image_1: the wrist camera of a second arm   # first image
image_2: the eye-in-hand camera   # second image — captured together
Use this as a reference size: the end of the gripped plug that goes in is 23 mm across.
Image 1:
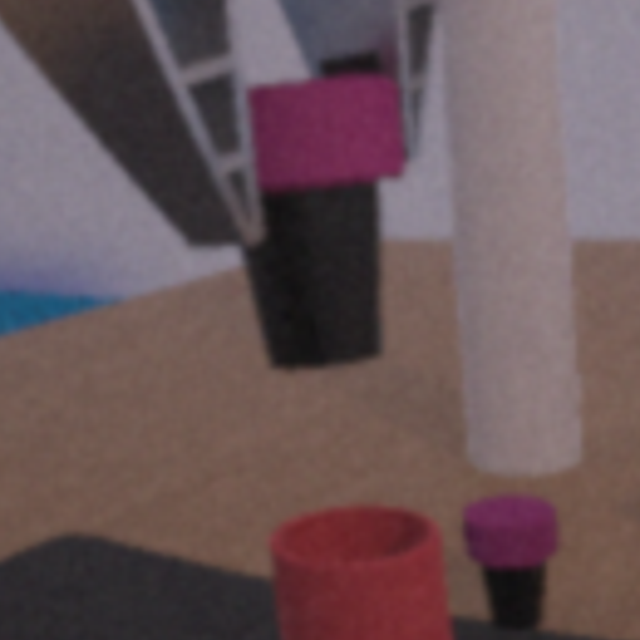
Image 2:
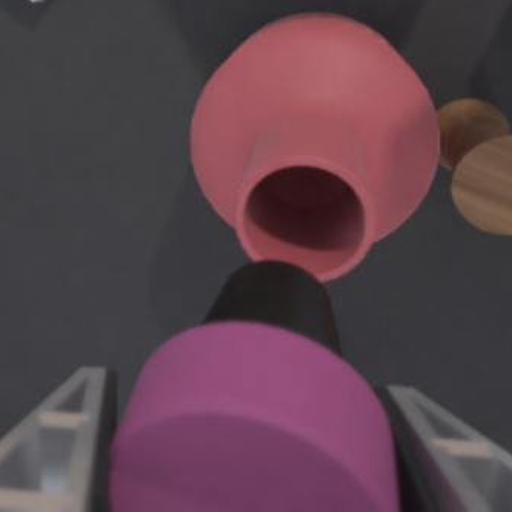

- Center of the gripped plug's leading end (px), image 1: [326, 359]
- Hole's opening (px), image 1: [354, 533]
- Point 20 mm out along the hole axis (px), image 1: [342, 410]
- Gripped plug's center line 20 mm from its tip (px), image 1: [309, 231]
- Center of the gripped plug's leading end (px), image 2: [275, 307]
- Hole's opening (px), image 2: [302, 221]
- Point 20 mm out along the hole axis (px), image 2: [299, 263]
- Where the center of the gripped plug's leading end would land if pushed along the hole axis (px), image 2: [283, 243]
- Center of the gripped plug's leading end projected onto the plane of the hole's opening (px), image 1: [341, 521]

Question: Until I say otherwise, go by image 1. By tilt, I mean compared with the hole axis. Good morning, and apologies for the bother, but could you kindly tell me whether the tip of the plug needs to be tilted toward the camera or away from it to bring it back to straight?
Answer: Away

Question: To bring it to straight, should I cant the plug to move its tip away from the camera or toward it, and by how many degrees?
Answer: Tip away from the camera, 5°

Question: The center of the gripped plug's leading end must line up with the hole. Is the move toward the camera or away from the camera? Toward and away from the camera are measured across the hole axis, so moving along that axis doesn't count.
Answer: Toward

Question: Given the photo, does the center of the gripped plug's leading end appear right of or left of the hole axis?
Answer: Left

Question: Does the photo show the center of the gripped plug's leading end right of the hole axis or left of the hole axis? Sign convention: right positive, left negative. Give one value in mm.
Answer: -1.8

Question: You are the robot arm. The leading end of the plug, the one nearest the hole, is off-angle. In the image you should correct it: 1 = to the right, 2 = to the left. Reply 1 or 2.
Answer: 2

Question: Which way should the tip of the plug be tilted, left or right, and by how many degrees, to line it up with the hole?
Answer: Left, 4 degrees
